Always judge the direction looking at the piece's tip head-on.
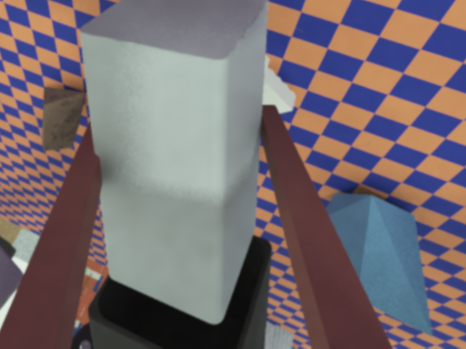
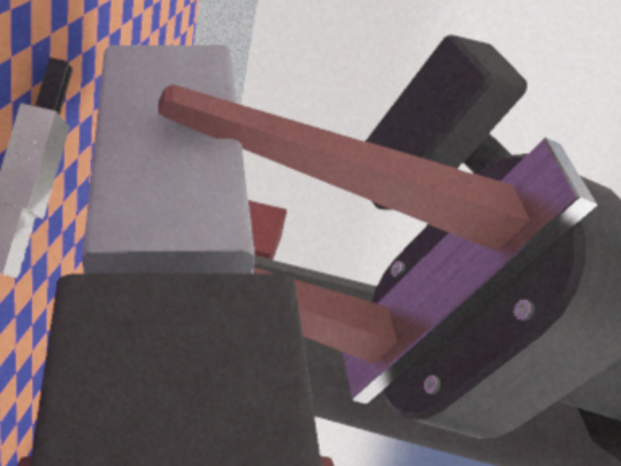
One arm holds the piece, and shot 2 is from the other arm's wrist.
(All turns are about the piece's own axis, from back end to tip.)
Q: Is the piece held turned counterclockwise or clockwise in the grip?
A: Counterclockwise
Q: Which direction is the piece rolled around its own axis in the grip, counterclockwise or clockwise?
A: Counterclockwise
